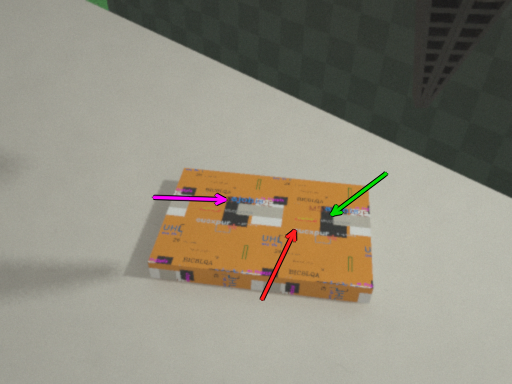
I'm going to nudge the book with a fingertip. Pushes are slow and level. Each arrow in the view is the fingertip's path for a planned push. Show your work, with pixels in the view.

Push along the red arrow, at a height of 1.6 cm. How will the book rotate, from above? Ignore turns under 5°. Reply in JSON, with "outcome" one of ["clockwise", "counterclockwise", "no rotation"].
Center of mass: [266, 228]
Path: [262, 298] to [294, 231]
Looking along the push, its line passes 2.6 cm right of the center of mass.
Pushing on the right turns it counterclockwise.
Answer: {"outcome": "counterclockwise"}
